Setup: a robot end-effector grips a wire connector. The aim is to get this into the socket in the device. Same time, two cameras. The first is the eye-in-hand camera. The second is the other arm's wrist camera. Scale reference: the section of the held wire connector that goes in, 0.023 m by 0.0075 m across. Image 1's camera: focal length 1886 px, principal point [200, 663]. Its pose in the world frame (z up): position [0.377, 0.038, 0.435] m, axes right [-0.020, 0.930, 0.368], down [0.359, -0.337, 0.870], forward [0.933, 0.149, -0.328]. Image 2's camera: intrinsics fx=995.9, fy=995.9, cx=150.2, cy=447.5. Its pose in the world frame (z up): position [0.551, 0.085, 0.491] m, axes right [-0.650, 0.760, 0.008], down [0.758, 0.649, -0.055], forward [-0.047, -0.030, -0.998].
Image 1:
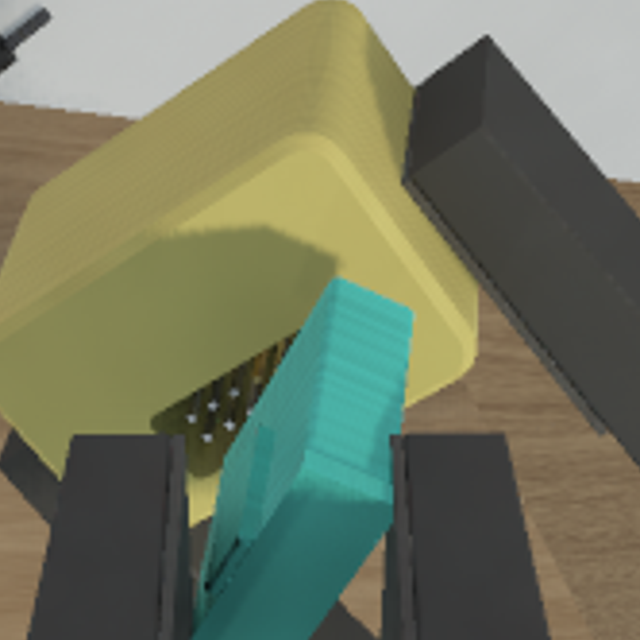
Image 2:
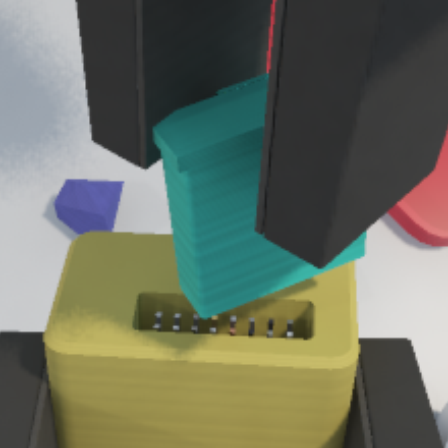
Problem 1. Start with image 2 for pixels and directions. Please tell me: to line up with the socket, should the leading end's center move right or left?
Left
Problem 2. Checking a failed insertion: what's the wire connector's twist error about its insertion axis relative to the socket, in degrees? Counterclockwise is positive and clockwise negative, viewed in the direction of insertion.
29.0°
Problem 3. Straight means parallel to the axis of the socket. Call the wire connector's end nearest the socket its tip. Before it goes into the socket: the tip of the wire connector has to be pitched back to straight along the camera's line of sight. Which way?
Toward the lens
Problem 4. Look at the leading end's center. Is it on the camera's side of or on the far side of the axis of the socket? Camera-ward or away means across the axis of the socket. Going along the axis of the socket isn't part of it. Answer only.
Far side
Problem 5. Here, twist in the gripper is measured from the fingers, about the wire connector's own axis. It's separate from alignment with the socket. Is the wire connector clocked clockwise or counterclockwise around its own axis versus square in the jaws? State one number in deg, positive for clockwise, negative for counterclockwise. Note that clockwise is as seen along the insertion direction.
24.8
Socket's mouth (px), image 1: [275, 392]
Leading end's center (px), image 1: [315, 388]
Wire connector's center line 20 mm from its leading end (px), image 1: [288, 552]
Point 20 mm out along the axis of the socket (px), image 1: [252, 524]
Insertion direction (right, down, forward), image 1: [0.12, -0.64, 0.76]
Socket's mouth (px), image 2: [223, 315]
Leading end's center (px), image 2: [272, 271]
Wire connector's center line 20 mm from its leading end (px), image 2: [266, 135]
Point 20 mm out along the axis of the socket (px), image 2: [229, 180]
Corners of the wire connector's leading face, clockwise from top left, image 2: [178, 286], [337, 224], [367, 256], [202, 322]
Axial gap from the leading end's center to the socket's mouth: 6.3 mm
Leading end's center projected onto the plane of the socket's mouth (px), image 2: [269, 311]
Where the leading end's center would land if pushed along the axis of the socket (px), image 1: [320, 349]
